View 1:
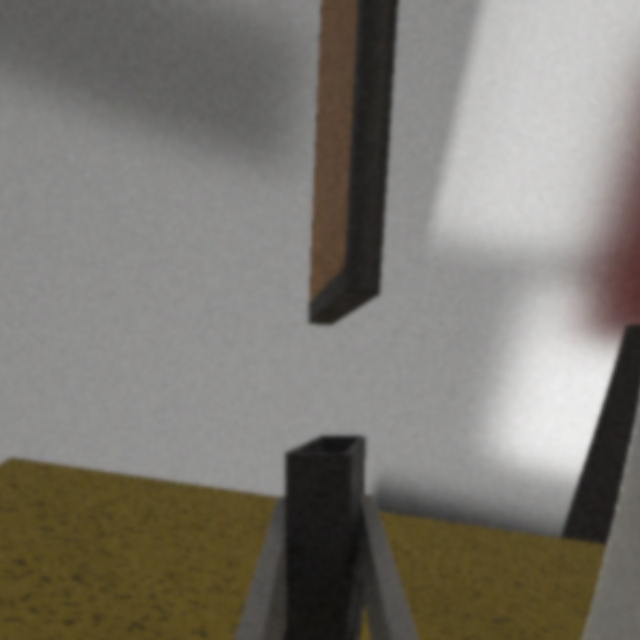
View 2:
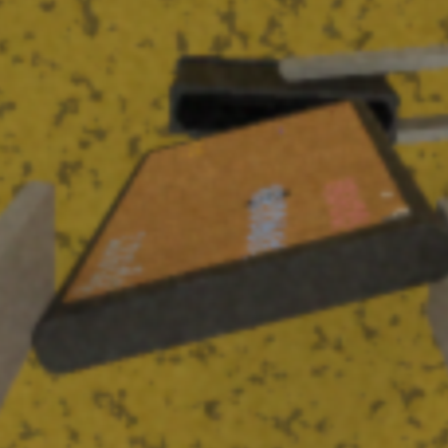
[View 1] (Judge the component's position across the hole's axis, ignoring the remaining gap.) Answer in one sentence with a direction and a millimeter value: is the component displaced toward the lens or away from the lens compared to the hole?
It is displaced 7 mm away from the lens.

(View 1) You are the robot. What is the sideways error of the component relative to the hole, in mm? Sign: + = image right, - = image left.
+1 mm

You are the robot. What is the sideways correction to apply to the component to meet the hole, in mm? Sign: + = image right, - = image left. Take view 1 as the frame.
-1 mm

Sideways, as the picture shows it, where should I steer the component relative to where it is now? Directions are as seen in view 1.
Further left

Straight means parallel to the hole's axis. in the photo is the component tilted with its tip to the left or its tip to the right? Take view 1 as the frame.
left

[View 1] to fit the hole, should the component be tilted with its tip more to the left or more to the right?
right

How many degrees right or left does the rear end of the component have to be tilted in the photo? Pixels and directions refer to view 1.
2° left.
